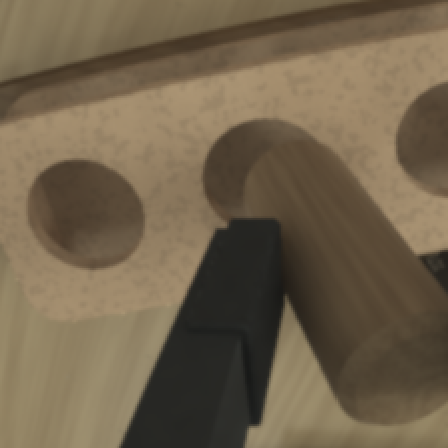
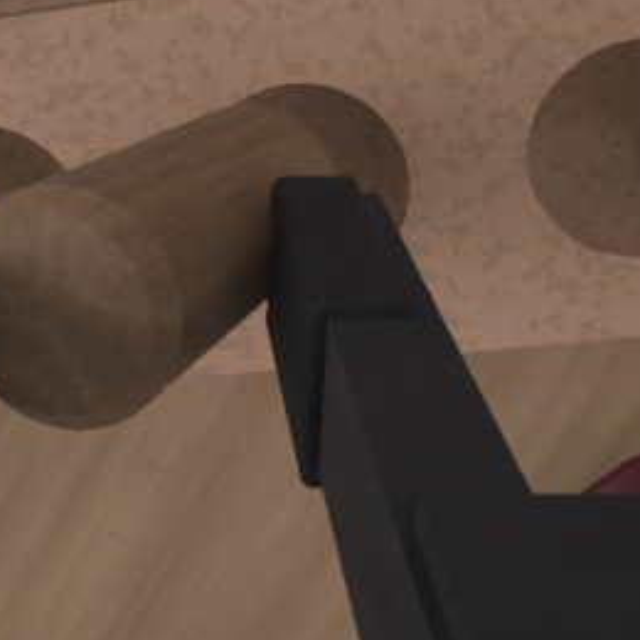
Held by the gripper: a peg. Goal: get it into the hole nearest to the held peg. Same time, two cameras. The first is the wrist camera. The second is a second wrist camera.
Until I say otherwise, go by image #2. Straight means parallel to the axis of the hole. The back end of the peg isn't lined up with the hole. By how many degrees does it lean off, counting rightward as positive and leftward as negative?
-14°
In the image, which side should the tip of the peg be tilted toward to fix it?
Left
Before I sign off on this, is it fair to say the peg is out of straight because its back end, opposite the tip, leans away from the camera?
No
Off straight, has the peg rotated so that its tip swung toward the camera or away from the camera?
Away from the camera
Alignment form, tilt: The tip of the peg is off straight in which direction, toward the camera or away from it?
The tip is off straight by 4° away from the camera.
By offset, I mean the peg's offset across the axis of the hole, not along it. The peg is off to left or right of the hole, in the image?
Left
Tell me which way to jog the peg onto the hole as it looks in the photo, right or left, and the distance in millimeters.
Right, 5.4 millimeters
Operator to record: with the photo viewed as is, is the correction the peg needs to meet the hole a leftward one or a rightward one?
Rightward
